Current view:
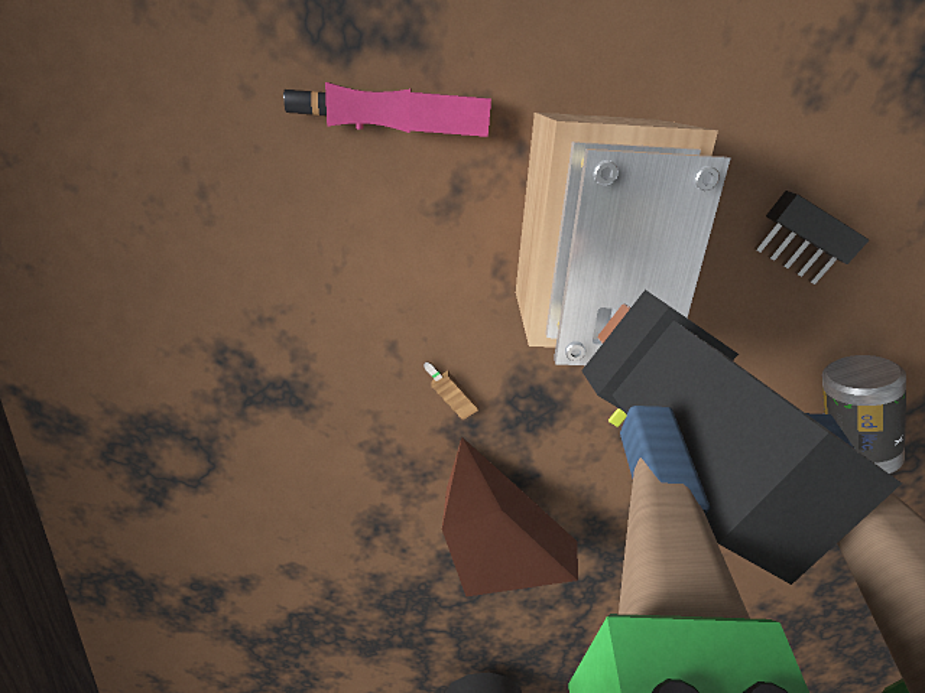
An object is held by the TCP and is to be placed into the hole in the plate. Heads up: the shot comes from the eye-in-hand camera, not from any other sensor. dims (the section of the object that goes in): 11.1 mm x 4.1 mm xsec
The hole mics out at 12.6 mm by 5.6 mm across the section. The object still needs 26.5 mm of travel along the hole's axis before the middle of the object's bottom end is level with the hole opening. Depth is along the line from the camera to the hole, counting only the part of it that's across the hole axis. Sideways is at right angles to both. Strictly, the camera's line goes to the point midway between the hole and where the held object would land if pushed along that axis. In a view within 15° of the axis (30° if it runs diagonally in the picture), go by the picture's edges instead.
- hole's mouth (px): (603, 326)
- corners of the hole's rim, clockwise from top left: (598, 307), (616, 308), (609, 344), (591, 343)
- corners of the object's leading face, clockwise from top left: (622, 303), (634, 311), (608, 343), (597, 336)
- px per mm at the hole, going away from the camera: 2.8
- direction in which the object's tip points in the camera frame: [-0.05, -0.36, 0.93]
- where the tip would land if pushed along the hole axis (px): (592, 287)
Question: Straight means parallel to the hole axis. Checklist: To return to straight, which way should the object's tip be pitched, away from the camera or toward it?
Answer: The tip should be pitched 3° toward the camera.
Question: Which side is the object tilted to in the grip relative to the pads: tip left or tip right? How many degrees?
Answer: left, 3°
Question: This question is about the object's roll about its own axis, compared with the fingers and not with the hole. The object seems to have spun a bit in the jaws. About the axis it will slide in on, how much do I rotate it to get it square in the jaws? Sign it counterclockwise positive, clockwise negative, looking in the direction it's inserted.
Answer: 30°
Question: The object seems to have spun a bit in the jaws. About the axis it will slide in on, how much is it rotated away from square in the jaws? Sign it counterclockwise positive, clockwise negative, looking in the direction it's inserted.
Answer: -30°
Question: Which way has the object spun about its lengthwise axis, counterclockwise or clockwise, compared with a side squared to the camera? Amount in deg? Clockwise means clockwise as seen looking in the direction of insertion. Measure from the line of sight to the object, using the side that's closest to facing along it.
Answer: counterclockwise, 10°
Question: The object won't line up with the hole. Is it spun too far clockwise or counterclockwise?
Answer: It's spun 30° too far clockwise.
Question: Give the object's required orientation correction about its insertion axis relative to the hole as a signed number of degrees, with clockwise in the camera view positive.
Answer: -30°
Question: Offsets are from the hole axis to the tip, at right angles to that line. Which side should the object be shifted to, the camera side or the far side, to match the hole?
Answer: The far side, 13.4 mm.
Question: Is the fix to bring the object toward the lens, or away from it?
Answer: Away from the lens, 13.4 mm.
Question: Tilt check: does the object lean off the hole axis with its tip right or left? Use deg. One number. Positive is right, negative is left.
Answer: -6
